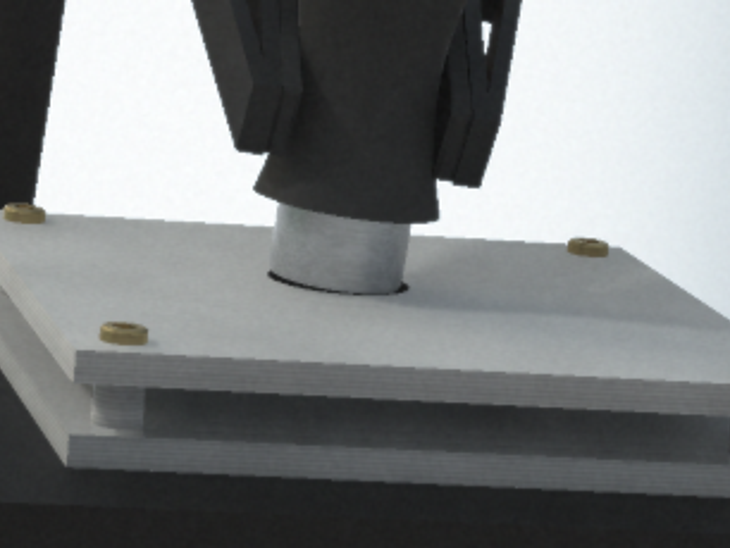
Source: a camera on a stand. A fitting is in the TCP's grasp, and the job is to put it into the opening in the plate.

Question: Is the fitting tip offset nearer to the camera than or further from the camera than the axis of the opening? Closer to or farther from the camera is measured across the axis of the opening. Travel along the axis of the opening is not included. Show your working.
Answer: Leading end at [334, 279], opening at [338, 280]
Gap along the axis ≈ 0.5 mm
Pushed straight in, it lands at [333, 284]
Its miss has a component of 3.7 px nearer to the camera
Scale that way ≈ 1.68 px/mm
Offset = 3.7 / 1.68 = 2.2 mm
So: Nearer
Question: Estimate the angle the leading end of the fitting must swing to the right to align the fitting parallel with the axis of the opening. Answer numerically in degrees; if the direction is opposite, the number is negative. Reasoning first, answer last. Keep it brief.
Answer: Leading end at [334, 279]
20 mm back along its center line: [364, 89]
If it were straight, that would be at [353, 88]
The difference has a component of 11.9 px to the right
At about 9.67 px/mm, that's 11.9 / 9.67 = 1.2 mm
Its back end leans asin(1.2 / 20) = 3° that way, so its leading end points to the left
So: 3
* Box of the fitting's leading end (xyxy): [271, 264, 397, 294]
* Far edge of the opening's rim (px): [339, 268]
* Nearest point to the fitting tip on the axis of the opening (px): [338, 275]
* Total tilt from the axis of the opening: 4 degrees
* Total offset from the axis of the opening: 2.2 mm
